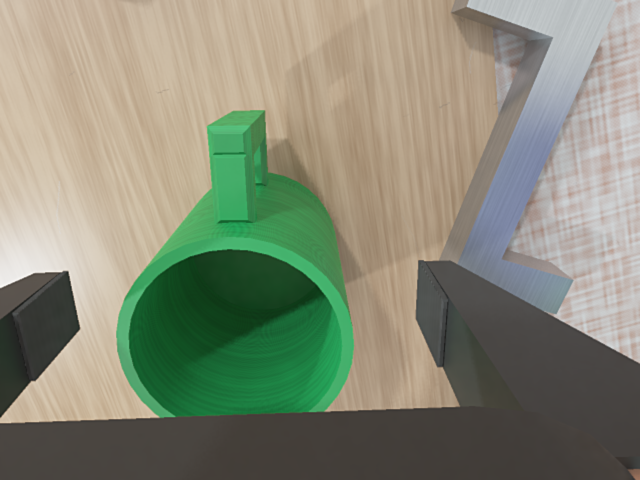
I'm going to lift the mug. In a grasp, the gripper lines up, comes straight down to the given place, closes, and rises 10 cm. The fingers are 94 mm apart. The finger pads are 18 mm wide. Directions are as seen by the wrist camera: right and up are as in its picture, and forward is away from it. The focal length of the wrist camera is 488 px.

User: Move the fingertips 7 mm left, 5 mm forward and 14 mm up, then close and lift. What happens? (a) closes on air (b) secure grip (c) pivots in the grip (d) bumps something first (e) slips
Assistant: e
